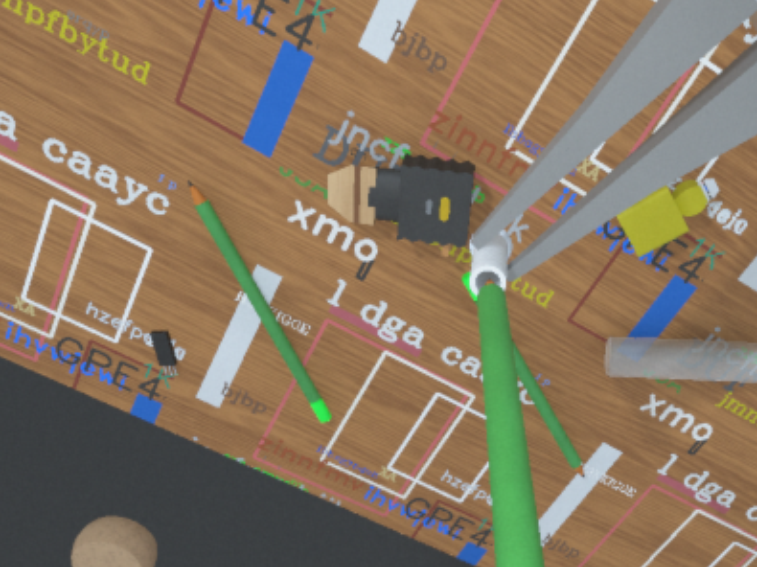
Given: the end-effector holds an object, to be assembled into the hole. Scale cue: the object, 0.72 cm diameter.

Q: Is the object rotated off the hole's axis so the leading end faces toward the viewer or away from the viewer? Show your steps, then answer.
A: Leading end at [489, 279]
50 mm back along its center line: [499, 372]
If it were straight, that would be at [481, 378]
The difference has a component of 6.8 px toward the viewer
At about 4.06 px/mm, that's 6.8 / 4.06 = 1.7 mm
Its tail end leans asin(1.7 / 50) = 2° that way, so its leading end points away from the viewer
=> Away

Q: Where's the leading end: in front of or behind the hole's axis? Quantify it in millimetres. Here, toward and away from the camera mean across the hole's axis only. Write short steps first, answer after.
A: Leading end at [489, 279], hole at [487, 282]
Gap along the axis ≈ 23.9 mm
Pushed straight in, it lands at [492, 245]
Its miss has a component of 37.4 px toward the viewer
Scale that way ≈ 3.18 px/mm
Offset = 37.4 / 3.18 = 11.8 mm
=> 11.8 mm in front

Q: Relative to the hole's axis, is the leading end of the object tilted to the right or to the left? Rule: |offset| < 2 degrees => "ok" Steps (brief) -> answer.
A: Leading end at [489, 279]
50 mm back along its center line: [499, 372]
If it were straight, that would be at [481, 378]
The difference has a component of 17.8 px to the right
At about 4.74 px/mm, that's 17.8 / 4.74 = 3.8 mm
Its tail end leans asin(3.8 / 50) = 4° that way, so its leading end points to the left
=> Left
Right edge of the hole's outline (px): [500, 283]
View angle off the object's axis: 23 degrees
